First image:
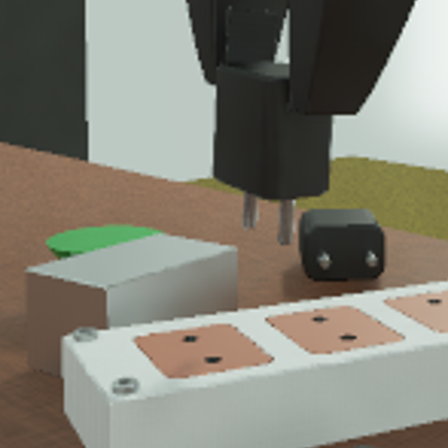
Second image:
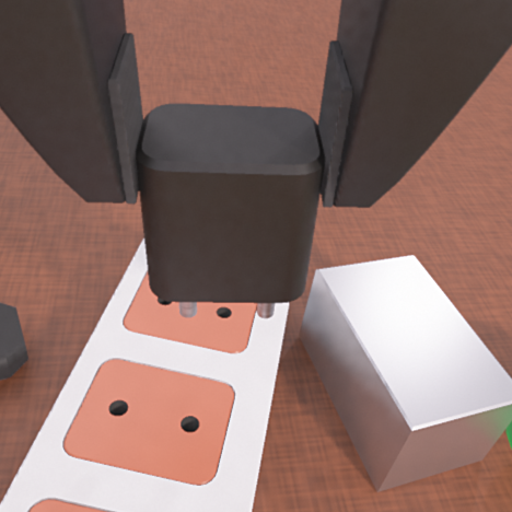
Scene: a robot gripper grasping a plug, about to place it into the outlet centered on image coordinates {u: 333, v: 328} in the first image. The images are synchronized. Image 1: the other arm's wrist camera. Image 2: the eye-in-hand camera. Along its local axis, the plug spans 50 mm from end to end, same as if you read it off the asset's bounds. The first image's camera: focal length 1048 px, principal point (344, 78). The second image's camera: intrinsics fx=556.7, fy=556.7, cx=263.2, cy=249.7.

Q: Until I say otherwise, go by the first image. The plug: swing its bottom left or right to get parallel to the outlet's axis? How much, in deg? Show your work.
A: Bottom at (266, 235)
50 mm back along its center line: (275, 70)
If it were straight, that would be at (265, 69)
The difference has a component of 9.9 px right
At about 3.43 px/mm, that's 9.9 / 3.43 = 2.9 mm
Its tail end leans asin(2.9 / 50) = 3° that way, so its bottom points left
So: 3 degrees right
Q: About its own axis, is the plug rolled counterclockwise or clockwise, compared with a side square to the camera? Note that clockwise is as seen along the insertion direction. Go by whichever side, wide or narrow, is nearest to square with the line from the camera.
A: counterclockwise
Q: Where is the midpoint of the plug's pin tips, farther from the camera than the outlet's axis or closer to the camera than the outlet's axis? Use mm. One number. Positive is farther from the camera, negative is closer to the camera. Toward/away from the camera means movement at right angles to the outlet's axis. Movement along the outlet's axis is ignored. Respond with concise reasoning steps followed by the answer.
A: The first image: bottom at (266, 235), outlet at (333, 328)
The second image: bottom at (226, 313), outlet at (154, 416)
Let g be the gap along the axis, d the offset away from the first image's camera, and s the offset to the right in the first image
s ≈ -19.6 mm
In the first image it looks 27.0 mm out along the axis: 0.95 g + 0.31 d + 0.01 s = 27.0
In the second image it looks 17.2 mm across the axis (right is positive): 0.76 d - 0.65 s = 17.2
Solving: g = 26.7 mm, d = 5.9 mm
So: 5.9
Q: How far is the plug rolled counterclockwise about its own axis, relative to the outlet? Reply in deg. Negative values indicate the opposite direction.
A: 12
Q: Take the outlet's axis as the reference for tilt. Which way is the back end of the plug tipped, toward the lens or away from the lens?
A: Toward the lens
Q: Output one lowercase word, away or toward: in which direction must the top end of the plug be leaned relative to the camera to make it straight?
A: away
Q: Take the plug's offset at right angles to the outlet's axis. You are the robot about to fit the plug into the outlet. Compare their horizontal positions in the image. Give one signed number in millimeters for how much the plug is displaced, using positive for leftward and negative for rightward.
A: +19.6 mm
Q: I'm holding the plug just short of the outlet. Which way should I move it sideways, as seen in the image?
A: Right.
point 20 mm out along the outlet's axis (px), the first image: (333, 262)
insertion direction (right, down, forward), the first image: [0.00, 1.00, 0.08]
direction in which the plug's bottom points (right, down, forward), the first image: [-0.06, 0.99, 0.13]
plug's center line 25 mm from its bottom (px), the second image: (229, 235)
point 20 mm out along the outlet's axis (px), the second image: (155, 367)
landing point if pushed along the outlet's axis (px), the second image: (217, 379)
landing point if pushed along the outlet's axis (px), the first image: (267, 323)
